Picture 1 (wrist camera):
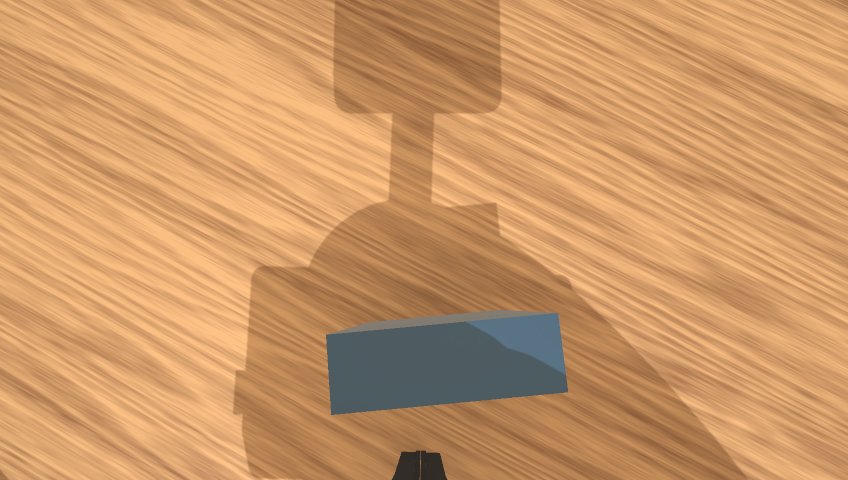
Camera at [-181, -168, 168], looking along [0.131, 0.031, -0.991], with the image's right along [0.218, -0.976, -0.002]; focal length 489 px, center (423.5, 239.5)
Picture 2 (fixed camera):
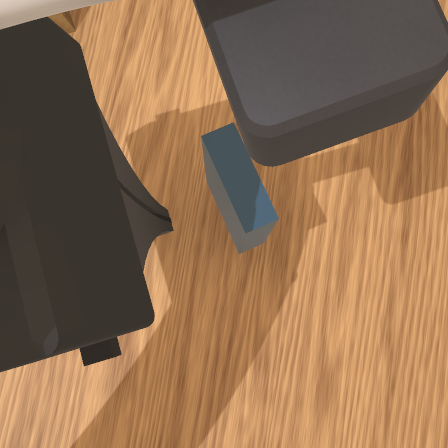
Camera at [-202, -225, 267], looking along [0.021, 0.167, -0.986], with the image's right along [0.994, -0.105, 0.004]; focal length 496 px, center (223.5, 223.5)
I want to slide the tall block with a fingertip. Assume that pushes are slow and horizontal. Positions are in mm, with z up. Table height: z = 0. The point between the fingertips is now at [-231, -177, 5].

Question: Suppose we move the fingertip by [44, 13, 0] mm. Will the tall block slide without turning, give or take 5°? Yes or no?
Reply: No

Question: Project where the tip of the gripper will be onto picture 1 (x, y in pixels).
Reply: [412, 323]

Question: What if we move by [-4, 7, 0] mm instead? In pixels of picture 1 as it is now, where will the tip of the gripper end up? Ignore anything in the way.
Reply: [395, 479]
